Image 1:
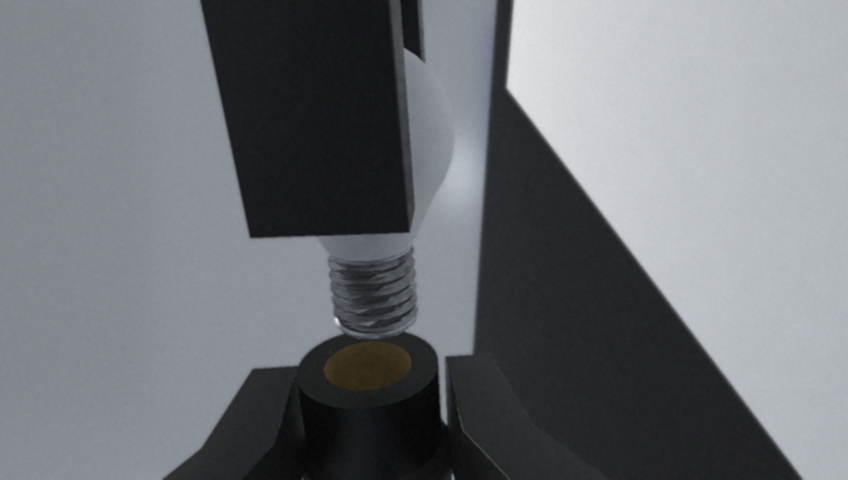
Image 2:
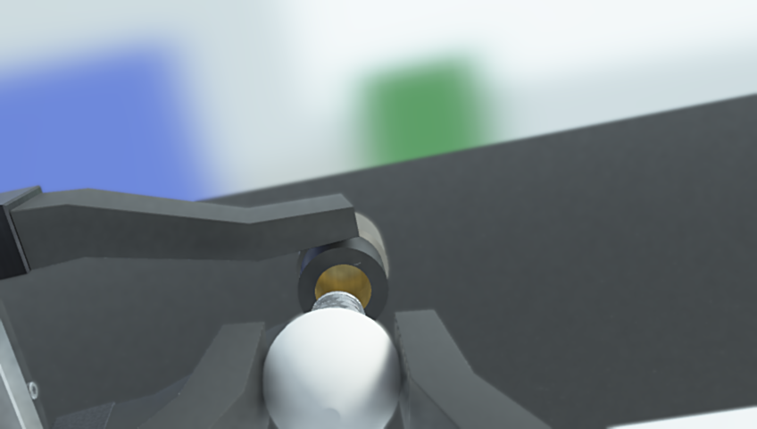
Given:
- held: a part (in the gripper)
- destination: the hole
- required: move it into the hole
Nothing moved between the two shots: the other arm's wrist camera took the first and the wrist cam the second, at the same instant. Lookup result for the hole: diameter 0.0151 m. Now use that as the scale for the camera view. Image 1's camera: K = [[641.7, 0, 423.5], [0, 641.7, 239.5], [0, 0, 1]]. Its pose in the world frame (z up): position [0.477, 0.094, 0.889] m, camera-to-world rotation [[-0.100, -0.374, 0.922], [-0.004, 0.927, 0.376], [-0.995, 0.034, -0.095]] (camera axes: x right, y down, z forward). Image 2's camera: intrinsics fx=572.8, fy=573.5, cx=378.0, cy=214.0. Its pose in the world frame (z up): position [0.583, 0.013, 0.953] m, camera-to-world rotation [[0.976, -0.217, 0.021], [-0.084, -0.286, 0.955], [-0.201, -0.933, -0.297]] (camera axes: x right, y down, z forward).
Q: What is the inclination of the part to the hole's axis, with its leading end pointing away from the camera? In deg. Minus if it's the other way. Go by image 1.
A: +2
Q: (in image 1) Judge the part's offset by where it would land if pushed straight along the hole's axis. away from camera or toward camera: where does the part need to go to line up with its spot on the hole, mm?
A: away from camera, 2.1 mm
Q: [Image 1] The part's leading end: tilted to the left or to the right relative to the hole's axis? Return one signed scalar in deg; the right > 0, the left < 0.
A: 0
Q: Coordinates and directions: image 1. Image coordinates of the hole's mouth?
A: [367, 364]
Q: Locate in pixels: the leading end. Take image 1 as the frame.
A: [376, 318]
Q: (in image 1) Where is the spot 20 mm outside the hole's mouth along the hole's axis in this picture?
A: [357, 259]
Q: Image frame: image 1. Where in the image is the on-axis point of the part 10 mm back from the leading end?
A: [371, 264]
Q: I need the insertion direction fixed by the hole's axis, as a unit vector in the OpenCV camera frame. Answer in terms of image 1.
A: [0.05, 0.92, 0.38]
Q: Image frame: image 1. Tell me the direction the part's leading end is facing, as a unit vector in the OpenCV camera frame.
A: [0.05, 0.91, 0.42]
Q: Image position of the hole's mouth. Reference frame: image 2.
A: [343, 291]
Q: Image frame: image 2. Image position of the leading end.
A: [337, 315]
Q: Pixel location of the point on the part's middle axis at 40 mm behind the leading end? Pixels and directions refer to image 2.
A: [330, 403]
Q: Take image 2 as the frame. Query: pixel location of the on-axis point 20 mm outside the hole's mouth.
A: [344, 322]
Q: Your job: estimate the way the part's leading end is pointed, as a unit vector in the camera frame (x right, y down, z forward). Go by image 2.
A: [-0.03, -0.24, 0.97]
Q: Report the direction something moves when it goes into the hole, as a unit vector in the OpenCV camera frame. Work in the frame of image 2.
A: [-0.07, -0.23, 0.97]
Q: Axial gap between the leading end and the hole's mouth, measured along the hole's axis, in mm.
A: 10.0 mm
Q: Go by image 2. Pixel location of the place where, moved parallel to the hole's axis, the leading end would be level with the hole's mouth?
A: [337, 300]
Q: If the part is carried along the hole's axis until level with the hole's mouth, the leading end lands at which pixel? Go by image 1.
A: [381, 369]
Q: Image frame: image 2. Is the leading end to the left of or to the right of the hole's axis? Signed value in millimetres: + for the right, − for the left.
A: -1.6
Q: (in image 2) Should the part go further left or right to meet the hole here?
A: right
